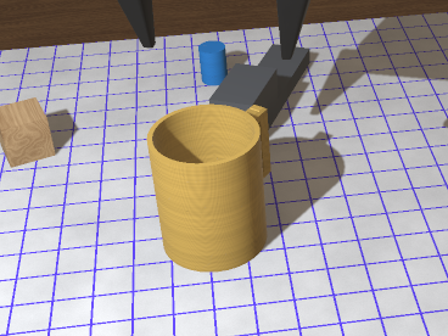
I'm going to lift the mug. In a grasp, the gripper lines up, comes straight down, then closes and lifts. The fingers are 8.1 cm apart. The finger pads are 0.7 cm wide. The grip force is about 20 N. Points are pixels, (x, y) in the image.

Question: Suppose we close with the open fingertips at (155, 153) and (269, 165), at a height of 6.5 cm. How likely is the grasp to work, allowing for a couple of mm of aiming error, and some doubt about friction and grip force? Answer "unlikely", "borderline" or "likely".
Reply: borderline
